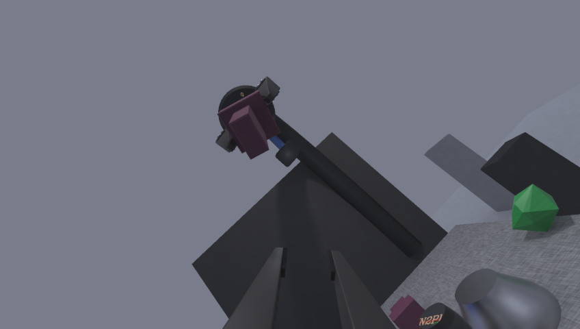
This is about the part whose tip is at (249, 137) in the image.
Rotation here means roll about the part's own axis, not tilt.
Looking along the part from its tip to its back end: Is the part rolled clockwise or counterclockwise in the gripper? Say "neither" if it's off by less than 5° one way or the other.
clockwise
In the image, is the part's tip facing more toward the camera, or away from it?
toward
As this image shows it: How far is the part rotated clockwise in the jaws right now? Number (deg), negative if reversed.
22
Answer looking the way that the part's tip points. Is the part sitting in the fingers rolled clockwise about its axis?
no
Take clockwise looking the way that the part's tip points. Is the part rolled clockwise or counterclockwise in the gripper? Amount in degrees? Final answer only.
22° counterclockwise
